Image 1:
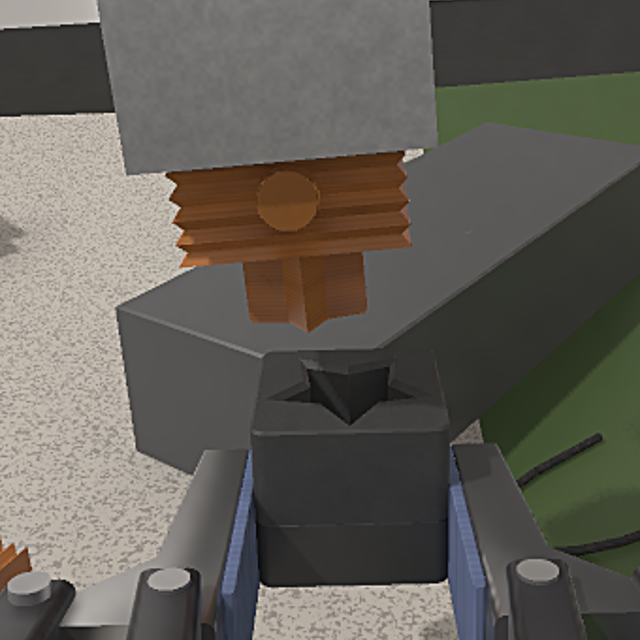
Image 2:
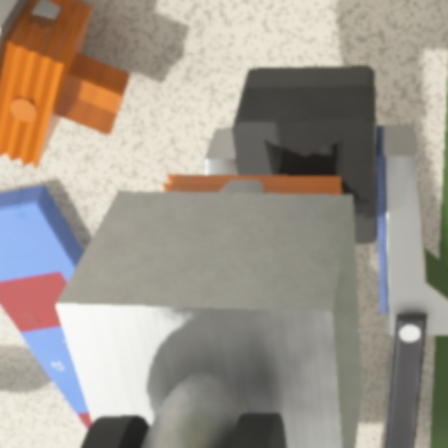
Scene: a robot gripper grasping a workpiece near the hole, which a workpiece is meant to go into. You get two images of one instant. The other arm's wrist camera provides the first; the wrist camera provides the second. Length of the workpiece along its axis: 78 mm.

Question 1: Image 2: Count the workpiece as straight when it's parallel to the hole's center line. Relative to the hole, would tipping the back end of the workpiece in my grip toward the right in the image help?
Yes
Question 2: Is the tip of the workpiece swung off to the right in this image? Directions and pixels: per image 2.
Yes.
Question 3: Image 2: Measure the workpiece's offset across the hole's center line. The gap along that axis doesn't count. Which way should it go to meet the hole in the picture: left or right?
Right
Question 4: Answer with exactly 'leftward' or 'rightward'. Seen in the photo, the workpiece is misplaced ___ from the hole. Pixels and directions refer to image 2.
leftward
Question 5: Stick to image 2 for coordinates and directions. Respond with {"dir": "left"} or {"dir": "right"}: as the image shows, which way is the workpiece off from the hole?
{"dir": "left"}
